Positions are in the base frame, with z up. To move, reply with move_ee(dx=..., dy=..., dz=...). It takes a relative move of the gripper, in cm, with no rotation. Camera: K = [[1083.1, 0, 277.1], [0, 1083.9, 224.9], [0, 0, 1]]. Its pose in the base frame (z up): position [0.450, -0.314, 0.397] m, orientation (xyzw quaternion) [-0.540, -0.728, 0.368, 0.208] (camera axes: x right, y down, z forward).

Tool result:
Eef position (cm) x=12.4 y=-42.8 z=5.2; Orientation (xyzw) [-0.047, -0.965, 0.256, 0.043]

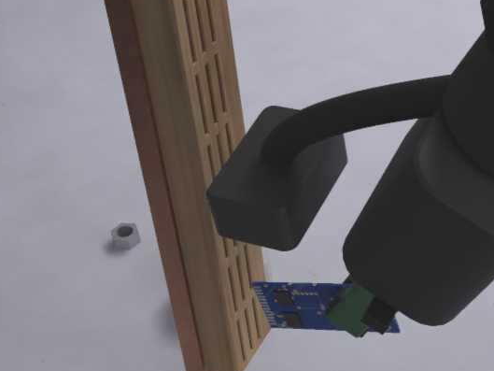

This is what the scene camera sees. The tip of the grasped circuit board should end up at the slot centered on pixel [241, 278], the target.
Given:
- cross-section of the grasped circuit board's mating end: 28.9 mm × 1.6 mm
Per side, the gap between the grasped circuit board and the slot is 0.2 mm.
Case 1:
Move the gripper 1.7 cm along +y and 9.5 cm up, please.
move_ee(dx=0.0, dy=1.7, dz=9.5)

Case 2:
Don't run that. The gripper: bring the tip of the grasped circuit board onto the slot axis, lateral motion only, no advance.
move_ee(dx=-1.2, dy=0.1, dz=0.0)

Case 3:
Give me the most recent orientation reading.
[-0.047, -0.965, 0.256, 0.043]
